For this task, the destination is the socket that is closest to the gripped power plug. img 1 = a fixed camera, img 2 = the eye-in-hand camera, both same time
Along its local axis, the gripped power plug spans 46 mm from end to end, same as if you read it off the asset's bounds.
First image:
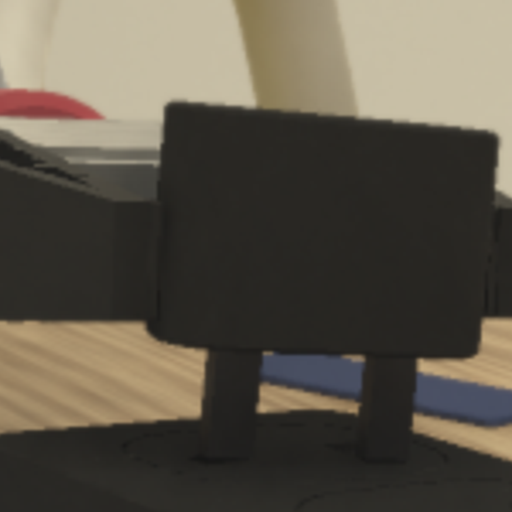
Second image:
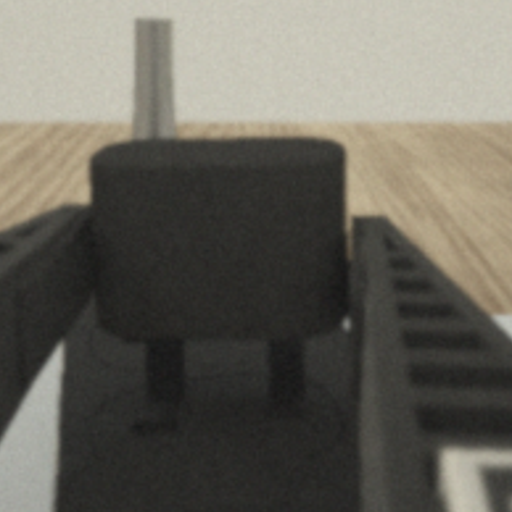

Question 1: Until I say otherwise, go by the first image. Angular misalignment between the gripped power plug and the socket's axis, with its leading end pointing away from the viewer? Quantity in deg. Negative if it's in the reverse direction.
-3
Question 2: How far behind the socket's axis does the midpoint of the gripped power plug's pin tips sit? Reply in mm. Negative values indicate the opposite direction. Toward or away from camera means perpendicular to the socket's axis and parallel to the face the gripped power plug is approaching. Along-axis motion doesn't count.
-7.3
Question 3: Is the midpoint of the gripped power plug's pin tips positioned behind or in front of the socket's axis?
in front
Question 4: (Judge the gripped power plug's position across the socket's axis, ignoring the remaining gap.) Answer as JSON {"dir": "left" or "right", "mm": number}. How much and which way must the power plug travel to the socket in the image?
{"dir": "left", "mm": 2.2}
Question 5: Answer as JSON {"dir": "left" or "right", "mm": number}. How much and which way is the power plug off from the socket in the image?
{"dir": "right", "mm": 2.2}
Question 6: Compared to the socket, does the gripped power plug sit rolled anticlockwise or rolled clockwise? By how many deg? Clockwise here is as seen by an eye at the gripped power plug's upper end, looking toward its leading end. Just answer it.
16° clockwise
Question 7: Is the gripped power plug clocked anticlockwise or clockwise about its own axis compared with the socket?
clockwise
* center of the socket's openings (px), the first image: [288, 452]
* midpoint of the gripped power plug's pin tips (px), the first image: [304, 460]
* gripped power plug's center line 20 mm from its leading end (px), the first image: [318, 311]
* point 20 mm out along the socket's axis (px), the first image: [299, 307]
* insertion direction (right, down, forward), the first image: [-0.09, 0.99, 0.08]
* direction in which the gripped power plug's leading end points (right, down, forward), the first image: [-0.10, 0.99, 0.04]
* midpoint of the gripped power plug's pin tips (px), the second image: [227, 396]
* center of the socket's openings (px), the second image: [218, 419]
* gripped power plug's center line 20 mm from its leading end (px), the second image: [223, 291]
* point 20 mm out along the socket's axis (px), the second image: [219, 308]
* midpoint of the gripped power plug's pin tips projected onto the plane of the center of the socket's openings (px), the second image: [227, 399]
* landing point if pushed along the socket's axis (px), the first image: [304, 464]
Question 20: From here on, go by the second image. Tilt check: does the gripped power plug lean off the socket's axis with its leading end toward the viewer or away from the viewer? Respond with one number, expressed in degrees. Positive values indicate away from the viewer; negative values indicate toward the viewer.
2
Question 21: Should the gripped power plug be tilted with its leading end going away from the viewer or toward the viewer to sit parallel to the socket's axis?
toward
